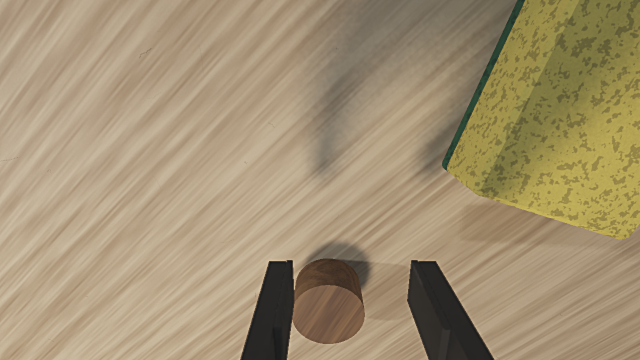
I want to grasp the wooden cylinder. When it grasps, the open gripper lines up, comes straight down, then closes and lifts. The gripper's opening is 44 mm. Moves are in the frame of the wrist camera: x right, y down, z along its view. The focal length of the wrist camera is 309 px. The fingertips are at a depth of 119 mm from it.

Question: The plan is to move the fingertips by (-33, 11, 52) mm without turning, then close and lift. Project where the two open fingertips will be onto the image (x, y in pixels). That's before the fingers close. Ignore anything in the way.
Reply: (242, 269) and (321, 269)

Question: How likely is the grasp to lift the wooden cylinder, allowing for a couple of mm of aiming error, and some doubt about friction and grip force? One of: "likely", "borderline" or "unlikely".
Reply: unlikely
